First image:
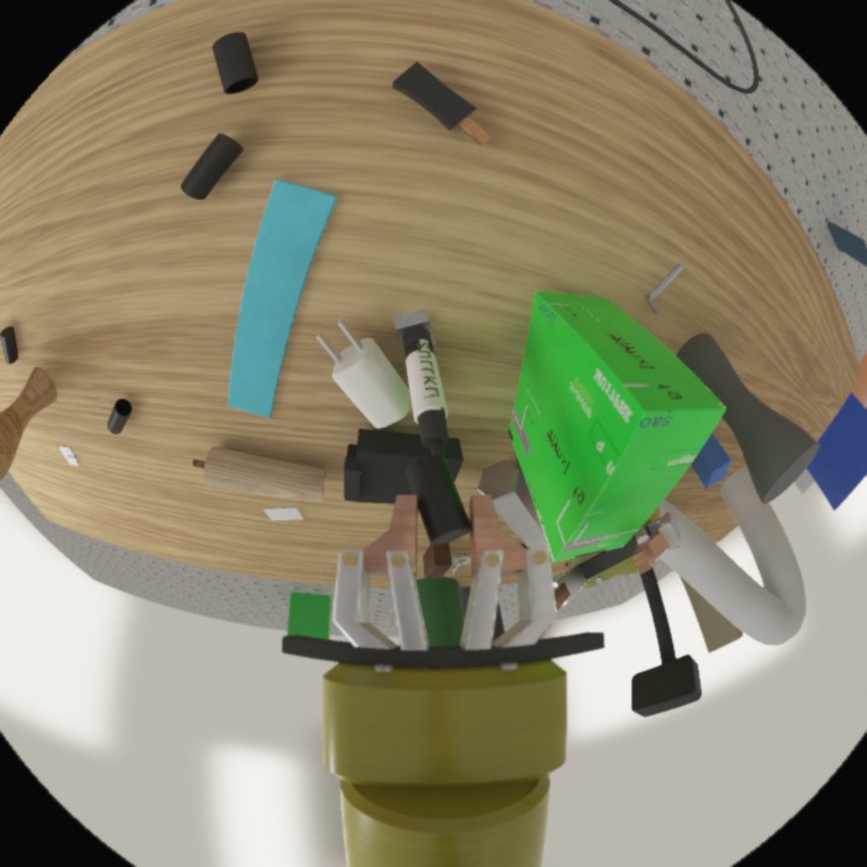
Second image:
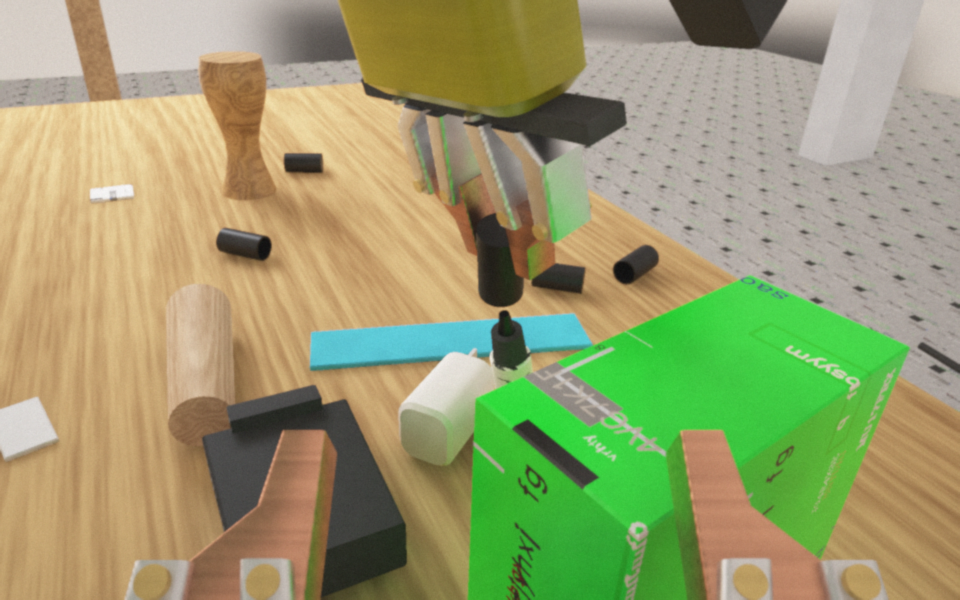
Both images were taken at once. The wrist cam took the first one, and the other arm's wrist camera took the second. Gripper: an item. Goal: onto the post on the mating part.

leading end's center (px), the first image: (425, 465)
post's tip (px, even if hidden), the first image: (439, 459)
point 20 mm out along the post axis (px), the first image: (448, 508)
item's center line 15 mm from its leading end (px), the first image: (438, 502)
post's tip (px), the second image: (504, 313)
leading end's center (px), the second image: (500, 290)
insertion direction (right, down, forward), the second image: [0.13, 0.74, 0.66]
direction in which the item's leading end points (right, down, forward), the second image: [0.02, 0.65, 0.76]
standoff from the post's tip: 3.8 mm
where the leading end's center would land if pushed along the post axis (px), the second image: (502, 298)
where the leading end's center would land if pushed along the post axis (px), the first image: (423, 456)
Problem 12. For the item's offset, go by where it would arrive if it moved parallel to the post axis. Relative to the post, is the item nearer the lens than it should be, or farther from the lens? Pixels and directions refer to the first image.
Nearer
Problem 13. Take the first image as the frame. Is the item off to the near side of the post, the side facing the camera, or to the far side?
near
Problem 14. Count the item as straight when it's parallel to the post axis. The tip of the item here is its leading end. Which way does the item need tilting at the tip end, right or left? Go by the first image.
Right
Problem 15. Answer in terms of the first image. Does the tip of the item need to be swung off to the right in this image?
Yes.
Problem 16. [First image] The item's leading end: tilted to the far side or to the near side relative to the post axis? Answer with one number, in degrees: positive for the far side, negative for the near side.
-0.9
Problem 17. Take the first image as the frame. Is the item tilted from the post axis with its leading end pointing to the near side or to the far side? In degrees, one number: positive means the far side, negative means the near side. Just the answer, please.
-0.9
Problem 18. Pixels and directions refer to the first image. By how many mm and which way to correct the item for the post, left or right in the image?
5.6 mm right
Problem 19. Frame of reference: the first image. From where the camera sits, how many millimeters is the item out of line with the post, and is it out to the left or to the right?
5.6 mm, to the left
